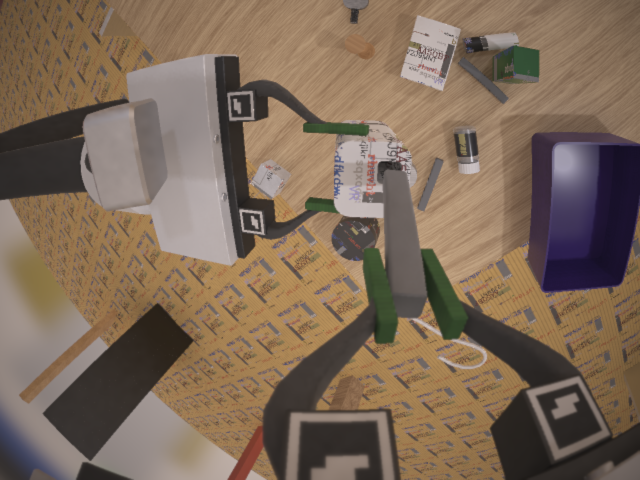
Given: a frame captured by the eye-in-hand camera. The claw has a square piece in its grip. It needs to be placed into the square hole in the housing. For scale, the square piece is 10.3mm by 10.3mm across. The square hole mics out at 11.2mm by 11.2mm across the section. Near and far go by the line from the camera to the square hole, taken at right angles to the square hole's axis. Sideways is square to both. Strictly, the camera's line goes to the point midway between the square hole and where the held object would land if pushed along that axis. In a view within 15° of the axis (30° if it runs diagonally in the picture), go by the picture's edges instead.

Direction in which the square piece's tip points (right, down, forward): [0.15, -0.63, 0.76]
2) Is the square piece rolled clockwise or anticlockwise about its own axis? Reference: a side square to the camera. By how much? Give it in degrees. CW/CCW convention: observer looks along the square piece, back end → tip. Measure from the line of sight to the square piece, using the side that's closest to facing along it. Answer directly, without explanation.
Clockwise, 13°
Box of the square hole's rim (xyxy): [376, 160, 402, 184]
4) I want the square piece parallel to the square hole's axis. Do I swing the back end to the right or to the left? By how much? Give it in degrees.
Right, 8°
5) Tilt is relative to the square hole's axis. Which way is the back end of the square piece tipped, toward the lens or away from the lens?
Away from the lens
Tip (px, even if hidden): (394, 180)
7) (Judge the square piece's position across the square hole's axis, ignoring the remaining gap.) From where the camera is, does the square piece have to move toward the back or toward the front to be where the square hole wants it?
front
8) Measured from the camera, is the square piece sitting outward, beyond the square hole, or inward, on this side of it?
Outward
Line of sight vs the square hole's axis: 20°
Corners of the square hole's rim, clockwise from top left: (378, 160), (402, 161), (400, 184), (376, 183)
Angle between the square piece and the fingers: 12°
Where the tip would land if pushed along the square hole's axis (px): (392, 176)
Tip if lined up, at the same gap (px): (391, 176)
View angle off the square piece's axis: 28°
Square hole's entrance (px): (389, 172)
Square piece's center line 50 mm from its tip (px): (402, 255)
